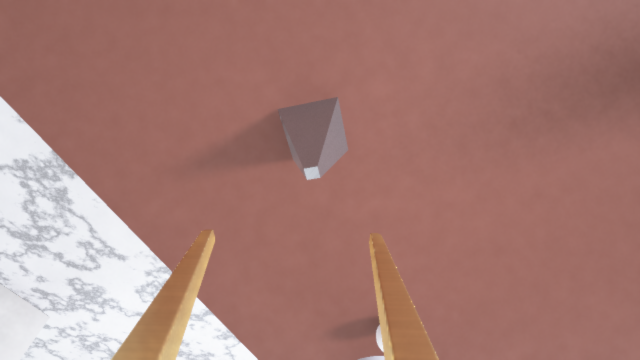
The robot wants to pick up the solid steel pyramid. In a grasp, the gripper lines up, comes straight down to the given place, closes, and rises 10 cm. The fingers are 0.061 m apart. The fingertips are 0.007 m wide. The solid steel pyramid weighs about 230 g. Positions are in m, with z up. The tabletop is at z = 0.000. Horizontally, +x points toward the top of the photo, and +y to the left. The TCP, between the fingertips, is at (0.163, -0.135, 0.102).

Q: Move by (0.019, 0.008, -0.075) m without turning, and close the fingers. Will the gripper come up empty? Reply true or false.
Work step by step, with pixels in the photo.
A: Open fingertips: (228, 108) and (342, 110)
Their height above the table: 0.026 m
Way in: clear.
Between the pads: nothing. They close 0.010 m to the side of it.
Answer: true
